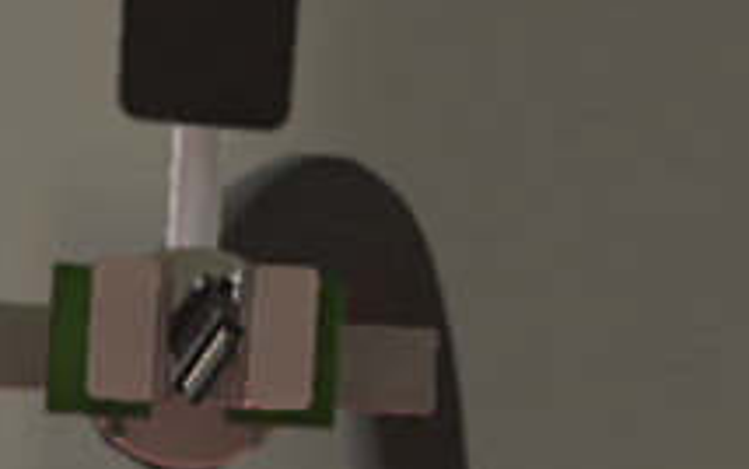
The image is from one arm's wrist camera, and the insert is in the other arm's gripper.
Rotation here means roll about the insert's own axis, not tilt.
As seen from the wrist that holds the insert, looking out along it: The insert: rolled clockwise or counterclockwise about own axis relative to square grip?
counterclockwise
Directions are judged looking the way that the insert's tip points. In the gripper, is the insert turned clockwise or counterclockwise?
counterclockwise
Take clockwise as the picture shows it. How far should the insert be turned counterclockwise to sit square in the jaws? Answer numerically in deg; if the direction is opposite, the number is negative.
31.2
